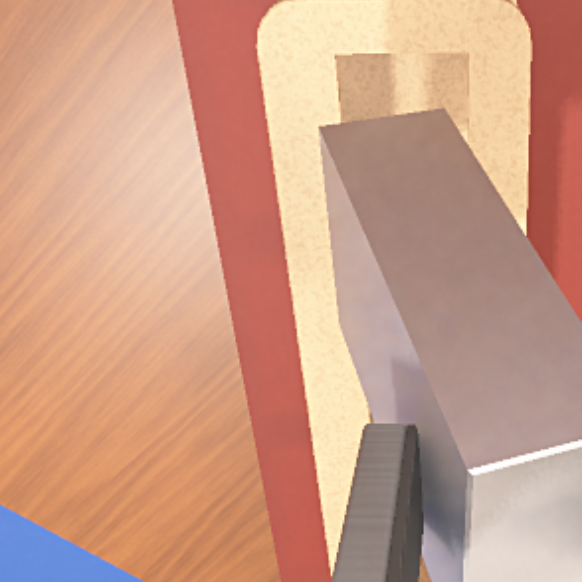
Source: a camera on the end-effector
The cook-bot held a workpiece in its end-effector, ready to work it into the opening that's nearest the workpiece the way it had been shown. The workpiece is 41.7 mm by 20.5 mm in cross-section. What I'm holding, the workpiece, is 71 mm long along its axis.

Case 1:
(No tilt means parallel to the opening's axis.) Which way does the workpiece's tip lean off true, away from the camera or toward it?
Toward
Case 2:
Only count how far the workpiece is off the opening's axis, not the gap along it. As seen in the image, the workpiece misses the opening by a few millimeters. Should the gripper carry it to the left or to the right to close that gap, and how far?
To the right, 3.2 mm
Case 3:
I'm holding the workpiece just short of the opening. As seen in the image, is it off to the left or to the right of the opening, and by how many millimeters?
To the left, 3.2 mm
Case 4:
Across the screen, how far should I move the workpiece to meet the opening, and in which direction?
3.2 mm to the right
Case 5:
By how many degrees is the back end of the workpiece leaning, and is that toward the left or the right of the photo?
18°, toward the right.
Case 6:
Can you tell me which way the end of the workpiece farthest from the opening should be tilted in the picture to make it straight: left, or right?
Left
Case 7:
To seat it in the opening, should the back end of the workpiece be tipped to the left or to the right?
left
